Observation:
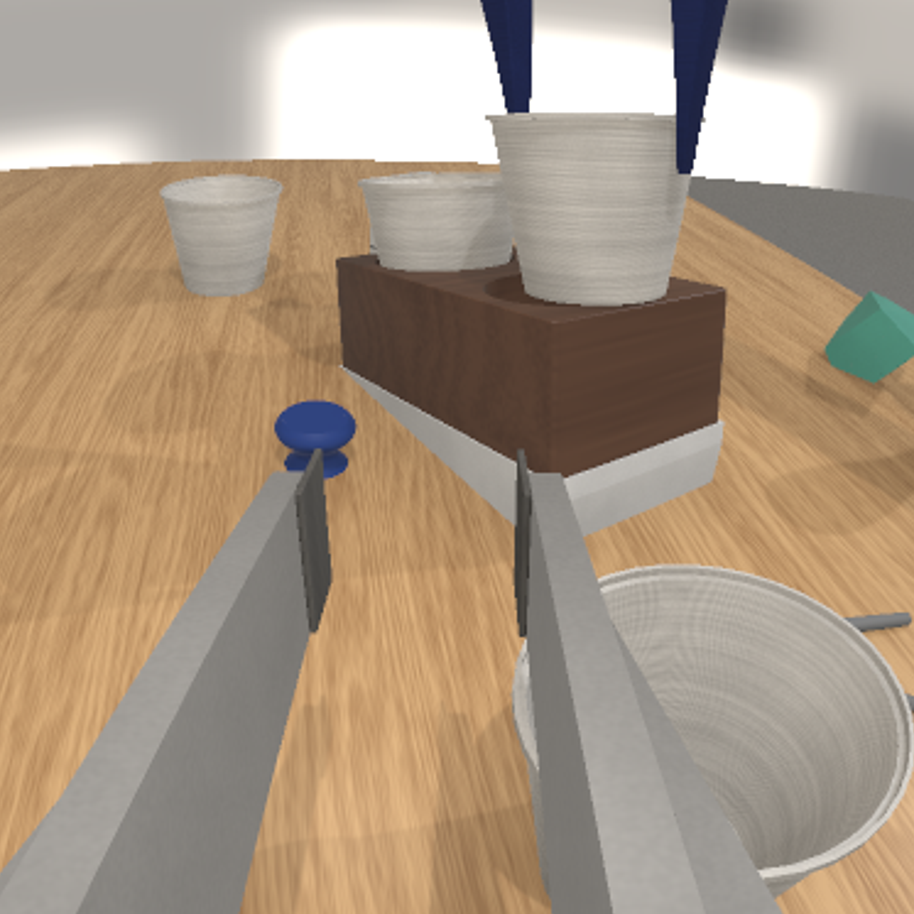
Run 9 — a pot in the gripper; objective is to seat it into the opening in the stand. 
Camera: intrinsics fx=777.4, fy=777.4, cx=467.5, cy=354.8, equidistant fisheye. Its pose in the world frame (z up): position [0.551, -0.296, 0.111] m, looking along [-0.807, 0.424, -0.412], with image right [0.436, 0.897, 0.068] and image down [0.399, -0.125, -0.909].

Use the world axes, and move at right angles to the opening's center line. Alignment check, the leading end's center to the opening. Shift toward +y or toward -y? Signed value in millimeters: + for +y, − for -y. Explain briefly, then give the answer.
Move to the right ≈ -9.3 mm, along [0.56, 0.82, 0.11]
Move further from the camera ≈ 8.6 mm, along [-0.82, 0.57, -0.12]
y: -9.3 × 0.82 + 8.6 × 0.57 = -2.7 mm
Answer: -2.7

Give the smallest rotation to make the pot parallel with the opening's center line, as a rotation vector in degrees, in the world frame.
[0, 0, 0]

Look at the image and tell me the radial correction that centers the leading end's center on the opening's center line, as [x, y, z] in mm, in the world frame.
[-12.2, -2.8, -2.1]

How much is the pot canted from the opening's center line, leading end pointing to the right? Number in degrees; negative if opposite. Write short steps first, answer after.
Leading end at (595, 289)
50 mm back along its center line: (595, 143)
If it were straight, that would be at (595, 143)
The difference has a component of 0.0 px to the left
At about 2.98 px/mm, that's 0.0 / 2.98 = 0.0 mm
Its rear end leans asin(0.0 / 50) = 0° that way
Answer: 0

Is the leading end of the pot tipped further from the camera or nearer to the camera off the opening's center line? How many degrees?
0°

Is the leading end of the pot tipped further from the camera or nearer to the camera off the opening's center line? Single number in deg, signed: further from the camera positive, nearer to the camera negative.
0

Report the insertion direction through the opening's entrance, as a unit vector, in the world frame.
[0.17, 0.02, -0.99]
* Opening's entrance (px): (568, 287)
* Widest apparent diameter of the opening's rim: 172 px
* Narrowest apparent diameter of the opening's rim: 35 px
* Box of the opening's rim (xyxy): [482, 271, 654, 306]
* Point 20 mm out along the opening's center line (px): (568, 231)
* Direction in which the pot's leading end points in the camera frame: [0.02, 0.96, 0.28]
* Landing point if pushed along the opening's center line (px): (595, 292)
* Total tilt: 0°
